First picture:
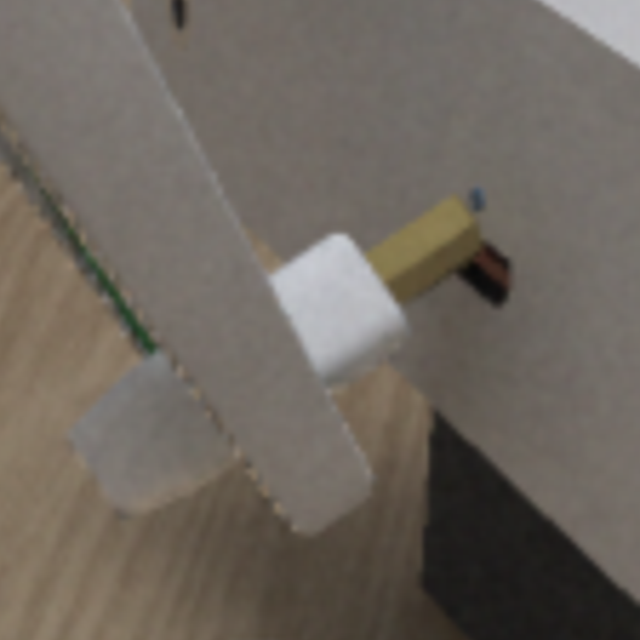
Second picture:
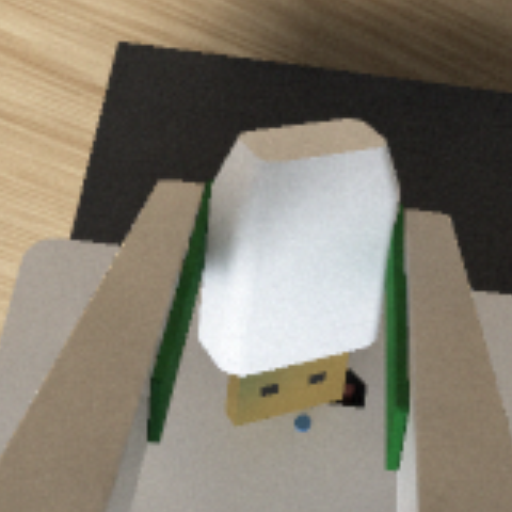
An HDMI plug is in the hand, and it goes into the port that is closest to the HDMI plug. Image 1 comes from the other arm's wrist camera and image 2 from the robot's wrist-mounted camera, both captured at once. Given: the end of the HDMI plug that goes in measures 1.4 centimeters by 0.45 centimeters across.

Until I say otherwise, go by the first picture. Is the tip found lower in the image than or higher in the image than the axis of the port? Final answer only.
higher
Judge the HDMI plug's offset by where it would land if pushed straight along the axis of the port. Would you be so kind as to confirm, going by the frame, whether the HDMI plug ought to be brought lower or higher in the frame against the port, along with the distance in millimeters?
Lower, 2.6 mm
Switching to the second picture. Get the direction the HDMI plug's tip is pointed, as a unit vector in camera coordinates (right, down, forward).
[-0.12, 0.91, 0.40]
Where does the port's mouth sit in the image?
(307, 382)
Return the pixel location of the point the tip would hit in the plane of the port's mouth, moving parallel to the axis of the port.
(279, 409)
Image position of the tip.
(280, 402)
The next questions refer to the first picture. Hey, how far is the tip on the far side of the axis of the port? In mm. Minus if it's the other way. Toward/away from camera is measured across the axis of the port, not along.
-4.0
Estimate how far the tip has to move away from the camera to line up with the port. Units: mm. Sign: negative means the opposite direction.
4.0
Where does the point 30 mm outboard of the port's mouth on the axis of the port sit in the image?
(106, 286)
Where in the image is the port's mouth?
(475, 261)
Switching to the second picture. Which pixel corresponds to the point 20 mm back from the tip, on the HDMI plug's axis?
(299, 256)
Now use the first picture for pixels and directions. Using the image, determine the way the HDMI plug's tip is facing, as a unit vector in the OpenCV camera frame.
[0.79, -0.57, 0.22]
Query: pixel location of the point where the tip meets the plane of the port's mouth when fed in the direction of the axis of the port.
(492, 227)
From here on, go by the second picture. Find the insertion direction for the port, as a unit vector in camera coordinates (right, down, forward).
[-0.10, 0.56, 0.82]
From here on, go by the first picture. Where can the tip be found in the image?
(464, 229)
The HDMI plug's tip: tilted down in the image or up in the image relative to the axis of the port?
up
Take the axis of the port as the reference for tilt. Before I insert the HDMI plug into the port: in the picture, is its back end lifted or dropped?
Dropped
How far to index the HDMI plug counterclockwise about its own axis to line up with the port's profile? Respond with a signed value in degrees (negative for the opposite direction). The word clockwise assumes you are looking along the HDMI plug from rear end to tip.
-31
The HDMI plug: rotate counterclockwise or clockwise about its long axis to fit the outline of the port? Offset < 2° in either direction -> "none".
clockwise
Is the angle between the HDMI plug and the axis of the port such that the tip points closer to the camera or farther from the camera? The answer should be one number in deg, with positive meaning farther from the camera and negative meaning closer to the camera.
-12
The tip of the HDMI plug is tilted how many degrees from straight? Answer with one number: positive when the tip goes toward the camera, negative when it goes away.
+12°
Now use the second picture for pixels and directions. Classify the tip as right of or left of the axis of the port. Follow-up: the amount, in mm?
2.7 mm left
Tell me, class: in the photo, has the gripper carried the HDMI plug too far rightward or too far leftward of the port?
It has carried it too far leftward.
